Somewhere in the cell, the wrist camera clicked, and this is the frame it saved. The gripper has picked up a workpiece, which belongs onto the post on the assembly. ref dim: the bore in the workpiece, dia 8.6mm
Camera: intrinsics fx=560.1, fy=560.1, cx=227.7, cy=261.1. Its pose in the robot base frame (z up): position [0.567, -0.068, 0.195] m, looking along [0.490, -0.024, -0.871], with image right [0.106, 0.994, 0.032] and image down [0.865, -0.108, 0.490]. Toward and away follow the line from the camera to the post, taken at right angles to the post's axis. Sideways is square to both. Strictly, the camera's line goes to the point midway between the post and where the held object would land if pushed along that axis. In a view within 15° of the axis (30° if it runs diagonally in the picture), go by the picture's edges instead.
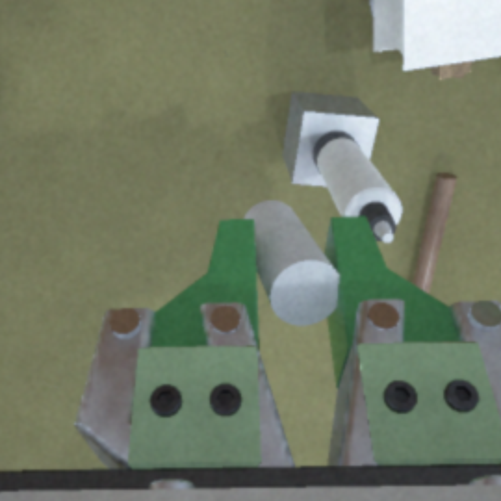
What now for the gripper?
Swing the workpiece's back end 7° left, pivoting on its leading end. Move the workpiece 22.2 mm right and 15.0 mm farther from the camera. Then guide it straight on.

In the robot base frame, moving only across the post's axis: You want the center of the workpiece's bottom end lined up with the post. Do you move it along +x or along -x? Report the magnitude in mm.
6.9 mm +x

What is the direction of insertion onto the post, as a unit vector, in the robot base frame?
[0.00, 0.00, -1.00]

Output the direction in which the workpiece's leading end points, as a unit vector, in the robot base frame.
[0.06, -0.11, -0.99]

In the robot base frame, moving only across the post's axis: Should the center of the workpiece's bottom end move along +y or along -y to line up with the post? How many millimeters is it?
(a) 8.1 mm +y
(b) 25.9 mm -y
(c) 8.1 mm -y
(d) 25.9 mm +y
d

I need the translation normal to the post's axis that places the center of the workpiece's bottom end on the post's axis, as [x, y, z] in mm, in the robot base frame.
[6.9, 25.9, 0.0]
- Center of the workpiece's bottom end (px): [269, 227]
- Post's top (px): [388, 238]
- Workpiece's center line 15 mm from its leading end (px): [285, 256]
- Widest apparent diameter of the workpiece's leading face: 57 px
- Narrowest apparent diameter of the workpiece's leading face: 52 px
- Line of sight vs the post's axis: 32°
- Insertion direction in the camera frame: [-0.03, -0.49, 0.87]
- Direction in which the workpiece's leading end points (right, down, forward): [-0.14, -0.42, 0.90]
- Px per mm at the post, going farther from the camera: 3.9
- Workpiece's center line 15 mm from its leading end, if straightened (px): [276, 261]
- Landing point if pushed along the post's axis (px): [268, 222]
